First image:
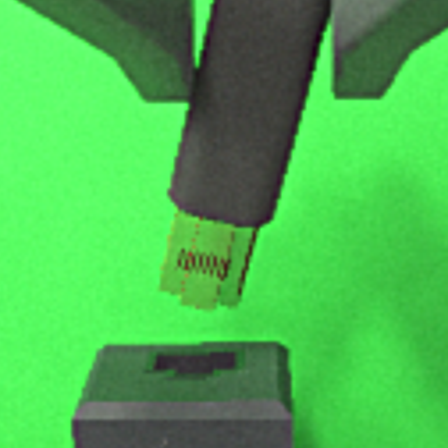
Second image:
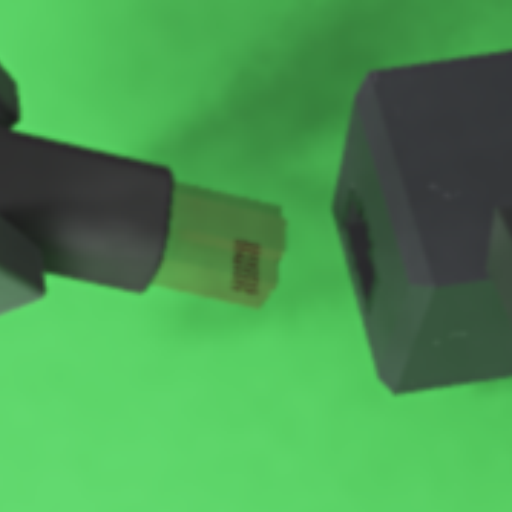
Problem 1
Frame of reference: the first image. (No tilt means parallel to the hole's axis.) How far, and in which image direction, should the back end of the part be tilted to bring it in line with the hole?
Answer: 13° to the left

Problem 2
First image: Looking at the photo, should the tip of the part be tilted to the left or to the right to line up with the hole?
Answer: To the right.

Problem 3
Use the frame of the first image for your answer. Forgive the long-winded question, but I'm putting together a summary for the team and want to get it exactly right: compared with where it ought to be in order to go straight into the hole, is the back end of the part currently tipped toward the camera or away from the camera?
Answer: Toward

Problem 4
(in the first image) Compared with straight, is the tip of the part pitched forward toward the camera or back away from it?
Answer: The tip is pitched back away from the camera.

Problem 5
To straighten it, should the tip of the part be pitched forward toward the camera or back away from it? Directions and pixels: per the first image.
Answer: The tip should be pitched forward toward the camera.

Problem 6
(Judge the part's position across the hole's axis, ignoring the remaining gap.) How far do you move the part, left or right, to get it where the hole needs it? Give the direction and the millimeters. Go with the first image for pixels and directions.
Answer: 0.8 mm left

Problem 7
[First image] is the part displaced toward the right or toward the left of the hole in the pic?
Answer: toward the right
